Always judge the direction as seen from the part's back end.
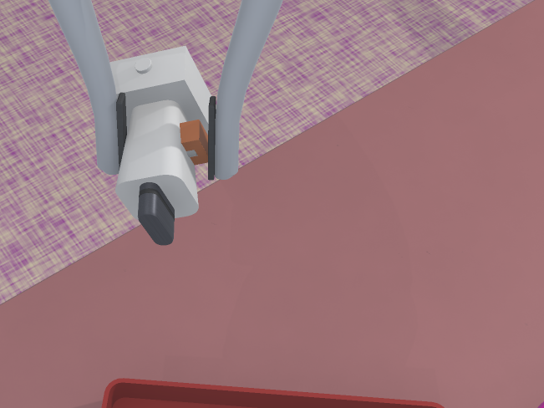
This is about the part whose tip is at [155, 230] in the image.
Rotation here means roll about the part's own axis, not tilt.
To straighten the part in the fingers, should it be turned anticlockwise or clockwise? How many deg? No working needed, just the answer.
anticlockwise, 17°
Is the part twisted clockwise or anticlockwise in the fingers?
clockwise
